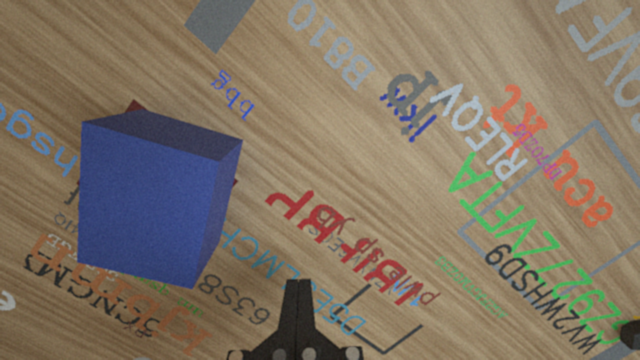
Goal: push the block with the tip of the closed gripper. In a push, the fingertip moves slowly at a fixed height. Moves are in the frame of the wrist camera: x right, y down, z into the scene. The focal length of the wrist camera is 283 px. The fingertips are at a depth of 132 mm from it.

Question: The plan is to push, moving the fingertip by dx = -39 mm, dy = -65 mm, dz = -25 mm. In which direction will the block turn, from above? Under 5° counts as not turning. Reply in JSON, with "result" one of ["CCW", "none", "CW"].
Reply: {"result": "CCW"}

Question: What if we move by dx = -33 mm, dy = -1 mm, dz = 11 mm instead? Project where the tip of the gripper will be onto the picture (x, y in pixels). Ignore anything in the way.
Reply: (237, 282)
